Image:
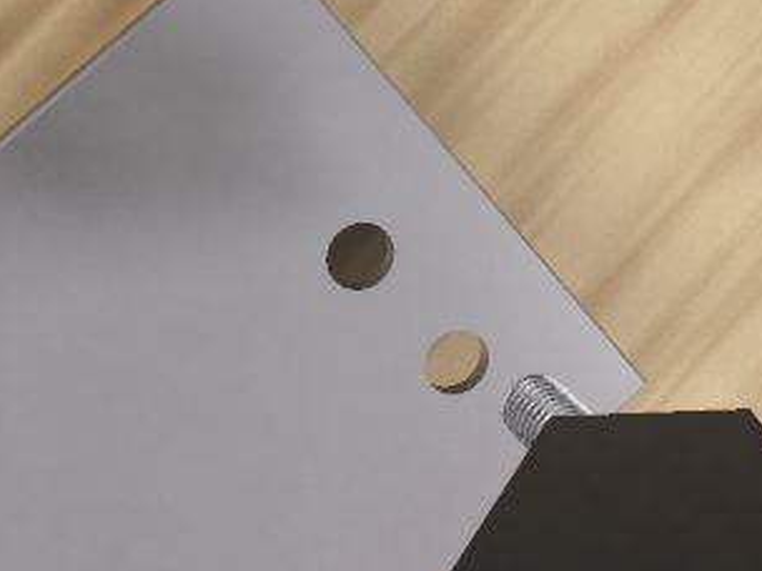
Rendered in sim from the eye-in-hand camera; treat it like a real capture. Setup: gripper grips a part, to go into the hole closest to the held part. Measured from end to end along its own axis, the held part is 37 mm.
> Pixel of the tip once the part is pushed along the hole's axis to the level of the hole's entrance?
[404, 282]
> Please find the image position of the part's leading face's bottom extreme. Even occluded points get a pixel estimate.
[531, 436]
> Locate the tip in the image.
[531, 404]
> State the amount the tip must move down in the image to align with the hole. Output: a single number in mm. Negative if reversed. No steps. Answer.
-3.4
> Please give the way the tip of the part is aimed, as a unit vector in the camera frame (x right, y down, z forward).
[-0.41, -0.21, 0.89]
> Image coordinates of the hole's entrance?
[360, 256]
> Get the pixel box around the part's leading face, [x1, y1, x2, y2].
[500, 373, 562, 436]
